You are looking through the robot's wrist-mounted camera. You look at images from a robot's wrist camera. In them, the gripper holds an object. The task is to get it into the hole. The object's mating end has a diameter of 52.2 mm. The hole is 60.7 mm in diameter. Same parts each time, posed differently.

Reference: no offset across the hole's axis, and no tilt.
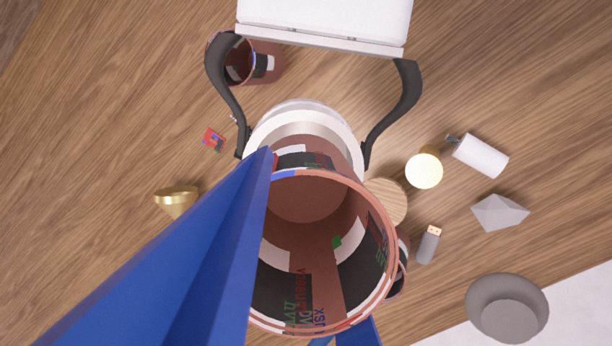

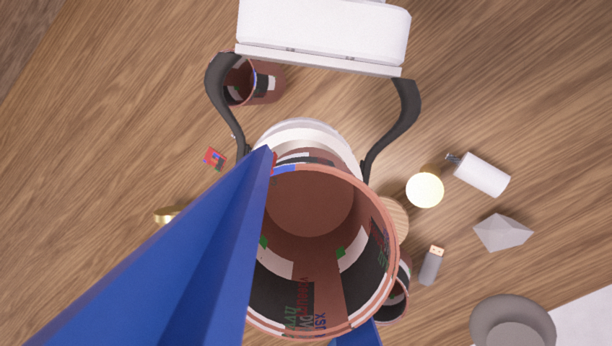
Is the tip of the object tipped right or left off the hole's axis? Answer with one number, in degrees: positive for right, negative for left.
2

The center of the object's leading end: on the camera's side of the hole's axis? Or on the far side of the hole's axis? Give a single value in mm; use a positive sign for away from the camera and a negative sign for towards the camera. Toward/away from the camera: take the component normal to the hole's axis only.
-1.6
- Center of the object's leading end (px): (308, 193)
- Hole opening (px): (301, 190)
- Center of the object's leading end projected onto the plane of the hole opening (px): (308, 187)
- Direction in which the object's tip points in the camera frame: [0.02, -0.18, 0.98]
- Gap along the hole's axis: 13.1 mm

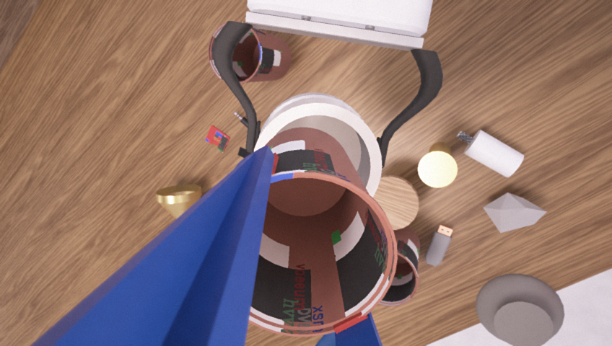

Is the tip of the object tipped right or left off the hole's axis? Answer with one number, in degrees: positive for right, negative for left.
1

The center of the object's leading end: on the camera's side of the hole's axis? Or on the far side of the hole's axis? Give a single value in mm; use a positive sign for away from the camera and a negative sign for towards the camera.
0.5
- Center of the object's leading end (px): (303, 173)
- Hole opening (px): (317, 168)
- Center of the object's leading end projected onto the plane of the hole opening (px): (303, 170)
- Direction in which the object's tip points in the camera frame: [-0.01, -0.33, 0.95]
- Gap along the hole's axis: 6.2 mm

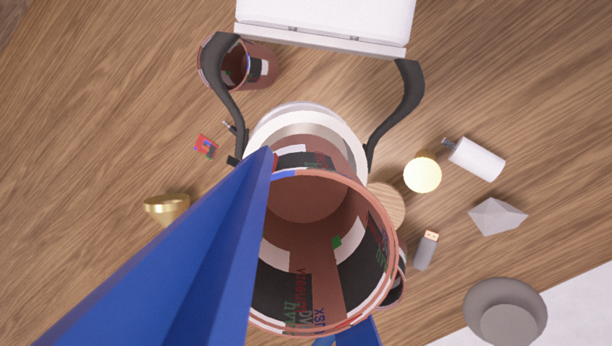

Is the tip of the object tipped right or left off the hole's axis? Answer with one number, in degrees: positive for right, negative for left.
2

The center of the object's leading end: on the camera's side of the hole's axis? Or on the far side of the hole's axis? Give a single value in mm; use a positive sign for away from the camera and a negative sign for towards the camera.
0.3
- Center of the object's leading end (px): (303, 180)
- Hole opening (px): (304, 174)
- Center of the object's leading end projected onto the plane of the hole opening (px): (302, 175)
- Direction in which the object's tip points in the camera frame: [-0.01, -0.28, 0.96]
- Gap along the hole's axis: 10.0 mm

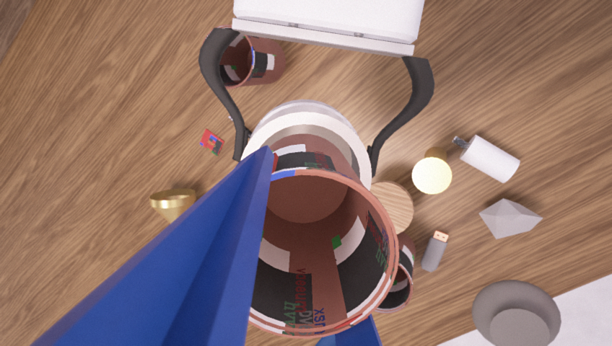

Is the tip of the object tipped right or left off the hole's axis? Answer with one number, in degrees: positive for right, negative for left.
0

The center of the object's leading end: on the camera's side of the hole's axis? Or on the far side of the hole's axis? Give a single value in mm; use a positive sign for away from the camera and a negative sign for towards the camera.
0.8
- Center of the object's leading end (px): (303, 180)
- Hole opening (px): (305, 178)
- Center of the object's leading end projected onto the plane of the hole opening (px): (303, 180)
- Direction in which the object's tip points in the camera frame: [-0.01, -0.28, 0.96]
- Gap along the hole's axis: 0.4 mm

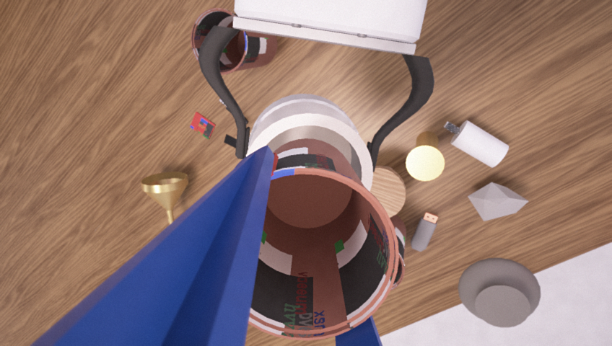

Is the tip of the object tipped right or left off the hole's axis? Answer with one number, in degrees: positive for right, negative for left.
3

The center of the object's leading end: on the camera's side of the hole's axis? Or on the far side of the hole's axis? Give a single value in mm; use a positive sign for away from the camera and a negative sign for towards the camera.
2.3
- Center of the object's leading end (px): (307, 185)
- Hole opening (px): (308, 178)
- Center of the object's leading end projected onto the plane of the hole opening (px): (306, 182)
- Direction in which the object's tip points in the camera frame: [0.01, -0.25, 0.97]
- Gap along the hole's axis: 4.6 mm

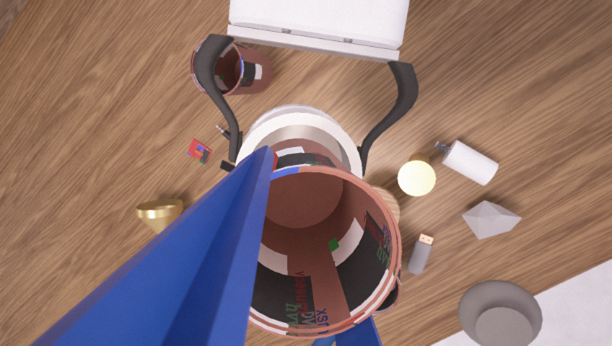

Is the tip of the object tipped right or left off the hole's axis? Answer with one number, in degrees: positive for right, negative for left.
0

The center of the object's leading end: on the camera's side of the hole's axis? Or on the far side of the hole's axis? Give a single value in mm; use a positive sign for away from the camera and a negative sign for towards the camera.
2.0
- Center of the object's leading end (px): (297, 185)
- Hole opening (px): (299, 177)
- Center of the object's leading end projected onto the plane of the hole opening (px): (297, 181)
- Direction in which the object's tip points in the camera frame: [-0.06, -0.24, 0.97]

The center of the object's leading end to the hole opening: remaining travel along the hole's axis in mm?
Hard to tell from nearly end-on: roughly 0 to 18 mm. A side view would settle it.
